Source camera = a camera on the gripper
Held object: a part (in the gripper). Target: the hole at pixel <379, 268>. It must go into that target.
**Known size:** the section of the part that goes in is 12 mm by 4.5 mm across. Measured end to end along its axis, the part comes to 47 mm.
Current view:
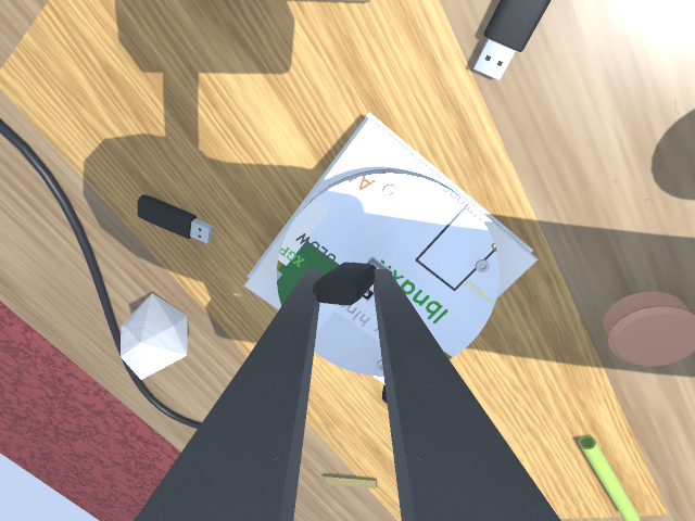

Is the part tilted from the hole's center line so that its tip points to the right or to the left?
Right
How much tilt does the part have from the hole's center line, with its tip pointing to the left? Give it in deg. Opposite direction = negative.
-11.1
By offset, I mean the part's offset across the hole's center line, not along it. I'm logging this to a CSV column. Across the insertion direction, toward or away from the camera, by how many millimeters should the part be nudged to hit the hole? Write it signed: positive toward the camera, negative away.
-3
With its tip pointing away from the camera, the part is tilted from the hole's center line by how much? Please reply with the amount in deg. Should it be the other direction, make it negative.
10.8
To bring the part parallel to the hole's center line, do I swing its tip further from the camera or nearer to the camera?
Nearer
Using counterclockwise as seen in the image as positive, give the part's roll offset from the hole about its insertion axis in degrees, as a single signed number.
37.9
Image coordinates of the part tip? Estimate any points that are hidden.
(364, 267)
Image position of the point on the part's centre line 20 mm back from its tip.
(353, 276)
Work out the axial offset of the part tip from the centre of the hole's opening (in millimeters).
6
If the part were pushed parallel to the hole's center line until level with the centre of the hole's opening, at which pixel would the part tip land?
(364, 262)
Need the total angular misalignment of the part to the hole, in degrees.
15.4
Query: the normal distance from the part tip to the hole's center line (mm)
8
